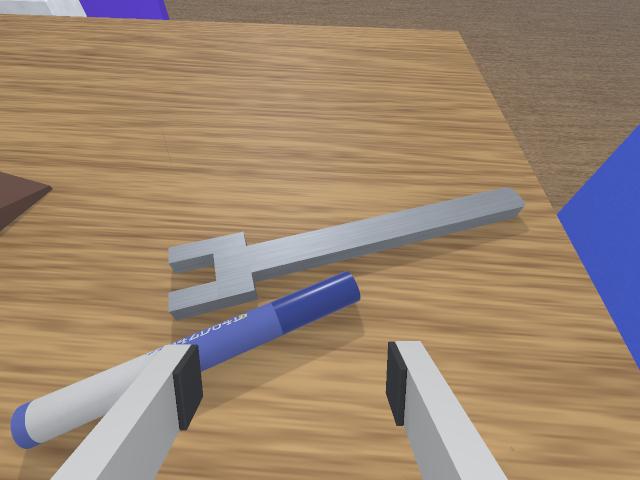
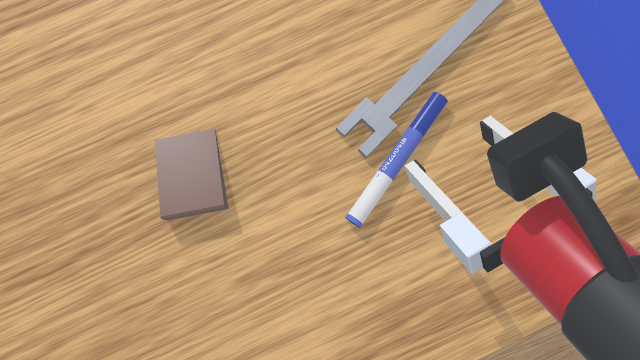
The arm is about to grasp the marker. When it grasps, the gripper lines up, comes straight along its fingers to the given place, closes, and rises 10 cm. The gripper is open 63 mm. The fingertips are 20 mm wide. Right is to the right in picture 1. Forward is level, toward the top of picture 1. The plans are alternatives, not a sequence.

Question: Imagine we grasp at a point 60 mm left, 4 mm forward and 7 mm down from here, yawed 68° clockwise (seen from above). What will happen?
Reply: The fingers miss it, and close on air.

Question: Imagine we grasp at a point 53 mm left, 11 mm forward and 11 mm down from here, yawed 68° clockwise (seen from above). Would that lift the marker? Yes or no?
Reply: No

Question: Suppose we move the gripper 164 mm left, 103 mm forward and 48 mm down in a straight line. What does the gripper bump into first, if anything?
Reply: The marker

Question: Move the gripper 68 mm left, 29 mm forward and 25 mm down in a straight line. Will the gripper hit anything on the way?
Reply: Yes
